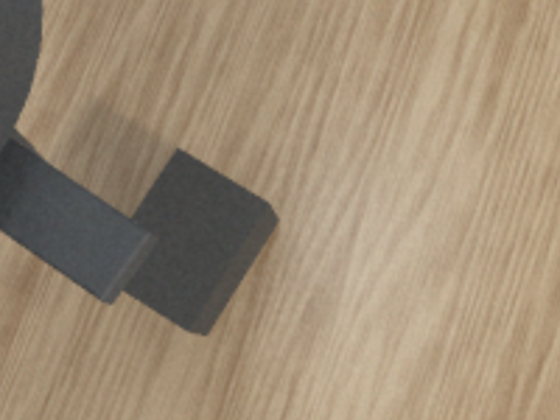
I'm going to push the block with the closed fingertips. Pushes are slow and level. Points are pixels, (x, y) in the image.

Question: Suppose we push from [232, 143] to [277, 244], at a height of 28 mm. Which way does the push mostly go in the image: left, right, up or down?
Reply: down

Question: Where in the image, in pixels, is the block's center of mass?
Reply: [192, 245]

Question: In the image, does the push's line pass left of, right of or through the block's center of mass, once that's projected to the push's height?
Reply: Right of it

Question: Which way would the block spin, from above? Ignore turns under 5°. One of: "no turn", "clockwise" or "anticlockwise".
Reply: clockwise
